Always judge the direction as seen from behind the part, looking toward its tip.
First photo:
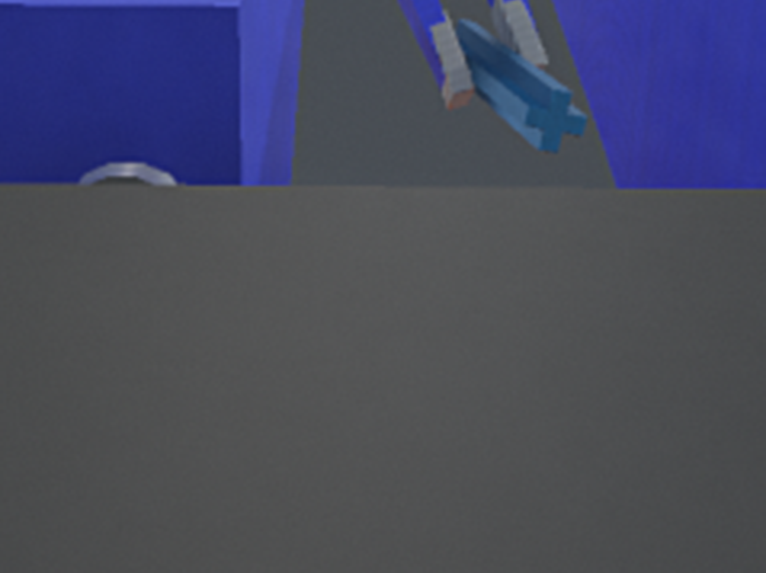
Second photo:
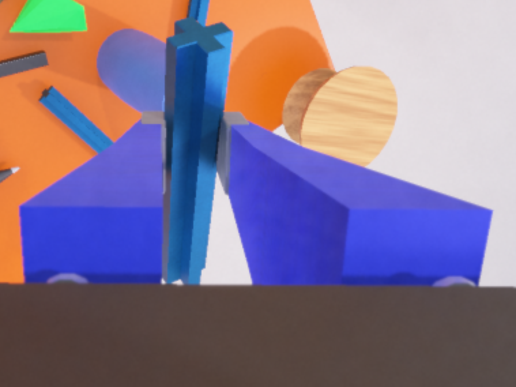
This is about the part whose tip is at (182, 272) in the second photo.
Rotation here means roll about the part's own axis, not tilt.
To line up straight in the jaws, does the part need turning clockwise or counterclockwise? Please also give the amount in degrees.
clockwise, 29 degrees
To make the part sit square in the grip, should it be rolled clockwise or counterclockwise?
clockwise
